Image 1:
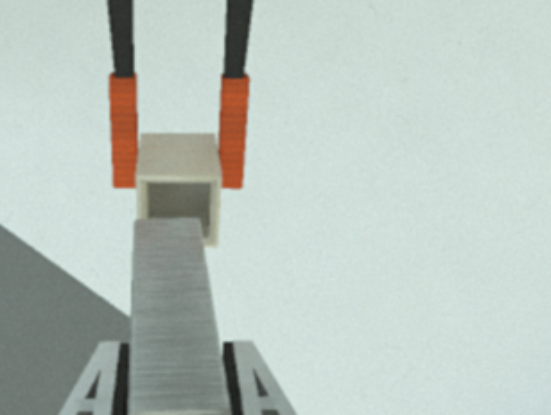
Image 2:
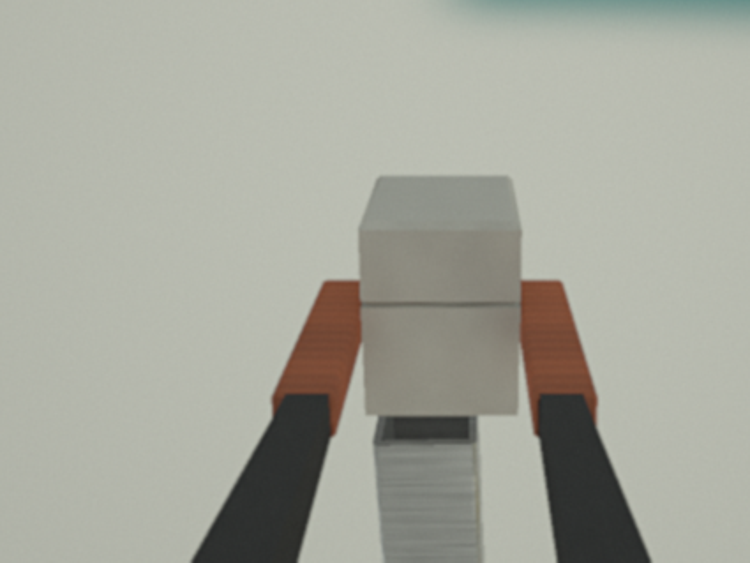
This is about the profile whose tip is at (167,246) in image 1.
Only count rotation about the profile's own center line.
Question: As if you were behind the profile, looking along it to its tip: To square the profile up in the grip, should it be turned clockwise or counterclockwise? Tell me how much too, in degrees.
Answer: 0°
